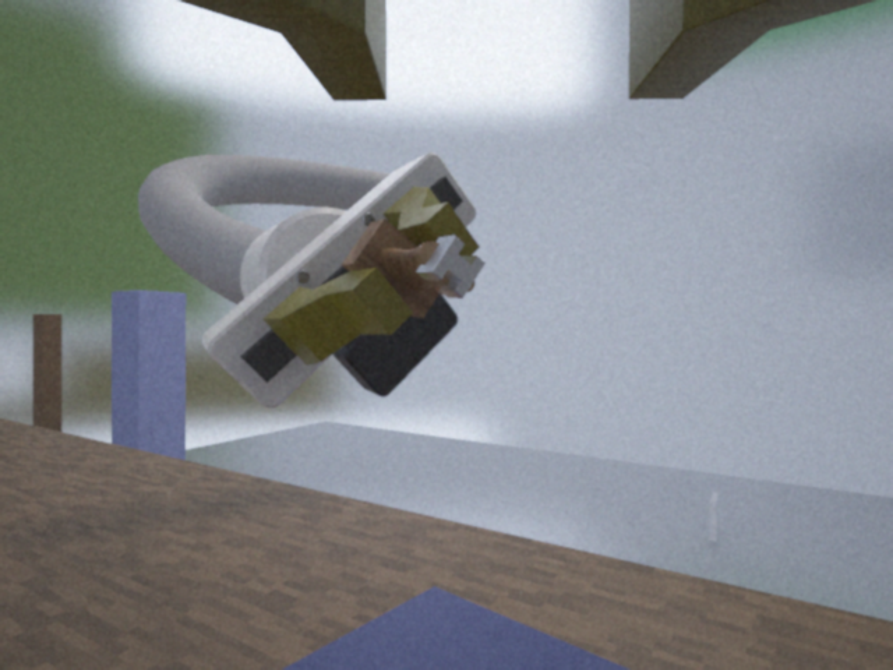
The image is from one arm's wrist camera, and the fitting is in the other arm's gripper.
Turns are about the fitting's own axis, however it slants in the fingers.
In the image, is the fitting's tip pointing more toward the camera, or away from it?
Toward

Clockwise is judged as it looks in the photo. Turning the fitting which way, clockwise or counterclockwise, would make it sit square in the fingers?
Clockwise
